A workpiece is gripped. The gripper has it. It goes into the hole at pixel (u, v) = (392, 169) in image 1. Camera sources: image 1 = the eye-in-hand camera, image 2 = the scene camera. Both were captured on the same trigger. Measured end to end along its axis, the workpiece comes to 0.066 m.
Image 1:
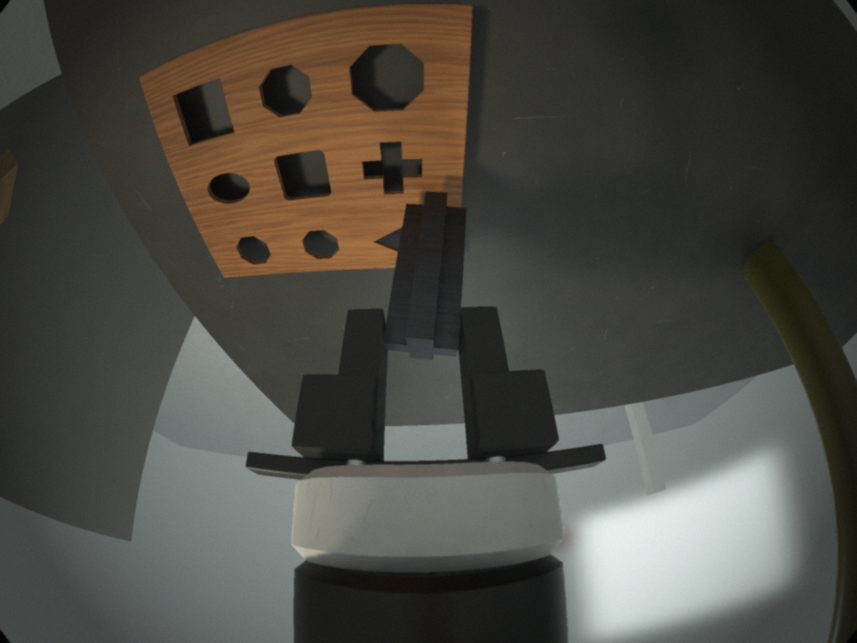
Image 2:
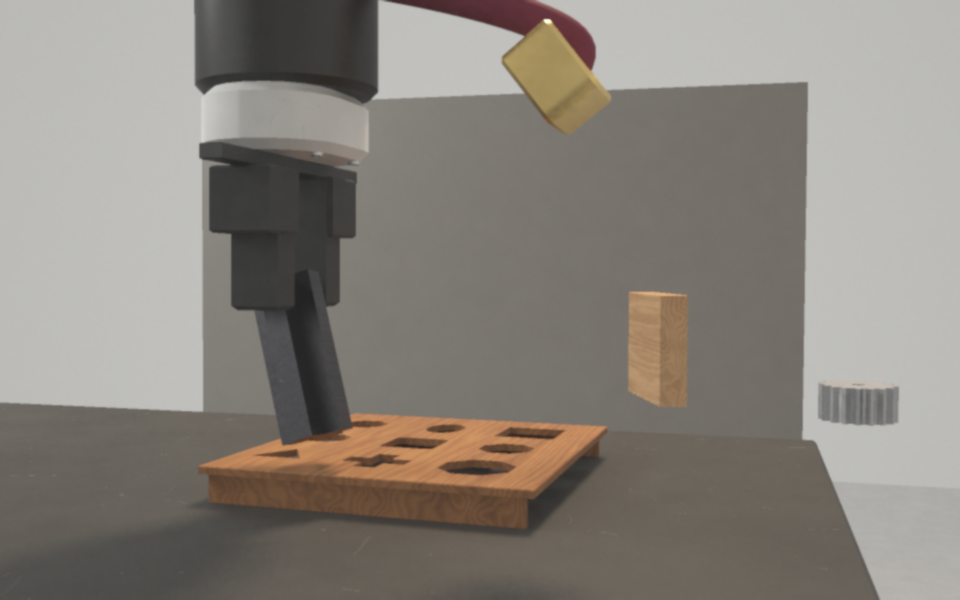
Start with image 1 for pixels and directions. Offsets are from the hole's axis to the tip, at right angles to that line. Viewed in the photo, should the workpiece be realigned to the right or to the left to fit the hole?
Left
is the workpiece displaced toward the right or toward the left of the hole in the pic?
toward the right
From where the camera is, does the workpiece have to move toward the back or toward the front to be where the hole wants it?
front
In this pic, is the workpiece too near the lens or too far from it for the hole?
Too far
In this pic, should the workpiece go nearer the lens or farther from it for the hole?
Nearer
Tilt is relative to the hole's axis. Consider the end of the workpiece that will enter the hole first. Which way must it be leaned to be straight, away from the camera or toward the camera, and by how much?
Away from the camera, 17°
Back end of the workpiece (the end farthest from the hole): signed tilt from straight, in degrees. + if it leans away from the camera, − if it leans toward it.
17°
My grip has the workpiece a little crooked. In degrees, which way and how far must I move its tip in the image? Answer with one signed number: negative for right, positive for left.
6°
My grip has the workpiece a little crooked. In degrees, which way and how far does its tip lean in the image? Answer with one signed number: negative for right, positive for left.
-6°
